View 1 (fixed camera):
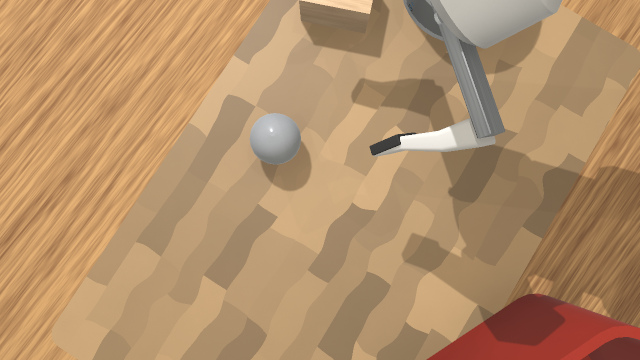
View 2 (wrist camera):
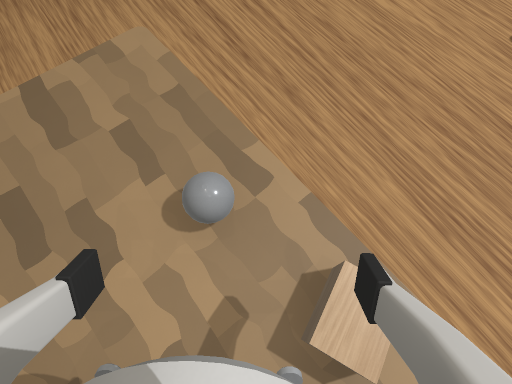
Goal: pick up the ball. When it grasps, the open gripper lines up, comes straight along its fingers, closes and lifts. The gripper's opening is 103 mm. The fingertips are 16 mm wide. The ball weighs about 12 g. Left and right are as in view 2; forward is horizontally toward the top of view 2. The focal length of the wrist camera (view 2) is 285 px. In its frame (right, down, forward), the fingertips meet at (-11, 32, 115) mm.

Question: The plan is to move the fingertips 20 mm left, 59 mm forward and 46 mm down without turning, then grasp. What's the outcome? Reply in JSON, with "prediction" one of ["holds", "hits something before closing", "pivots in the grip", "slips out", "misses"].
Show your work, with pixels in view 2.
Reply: Open fingertips: (125, 184) and (287, 186)
Their height above the table: 26 mm
Way in: clear.
The fingers overlap it by 14 mm from their tips.
Width at the pads: 32 mm
Once gripped, the pads press on it about 15° from head-on.
Weight: about 12 g
Center of mass: (208, 197)
The pads can hold that.
Answer: {"prediction": "holds"}

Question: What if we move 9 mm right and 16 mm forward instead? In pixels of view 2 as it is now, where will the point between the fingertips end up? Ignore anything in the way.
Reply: (251, 232)

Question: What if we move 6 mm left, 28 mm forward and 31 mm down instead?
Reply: (224, 225)

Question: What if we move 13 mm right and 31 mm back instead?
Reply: (263, 358)
